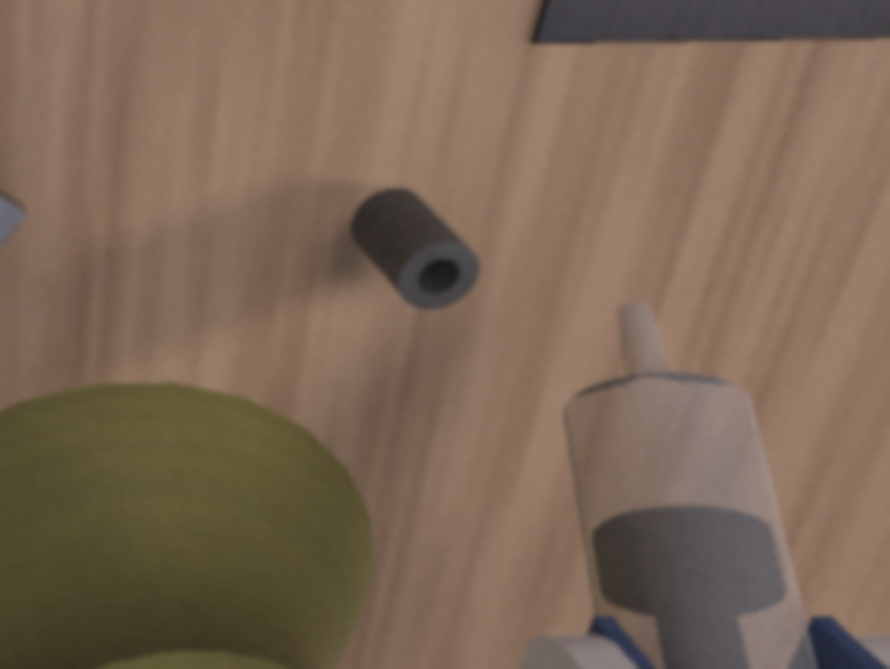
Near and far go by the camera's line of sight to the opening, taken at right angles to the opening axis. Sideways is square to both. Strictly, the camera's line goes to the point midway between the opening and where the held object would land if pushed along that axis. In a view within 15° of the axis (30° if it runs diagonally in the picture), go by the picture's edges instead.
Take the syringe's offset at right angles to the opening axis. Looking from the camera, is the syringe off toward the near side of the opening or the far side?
Far side

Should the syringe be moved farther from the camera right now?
No

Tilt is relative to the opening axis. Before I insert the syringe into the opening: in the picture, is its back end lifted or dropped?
Dropped

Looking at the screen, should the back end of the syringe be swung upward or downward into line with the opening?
upward

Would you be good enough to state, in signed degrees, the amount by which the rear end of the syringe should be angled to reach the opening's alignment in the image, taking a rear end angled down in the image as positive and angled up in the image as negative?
-28°

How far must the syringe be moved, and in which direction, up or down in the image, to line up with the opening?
12.3 mm down
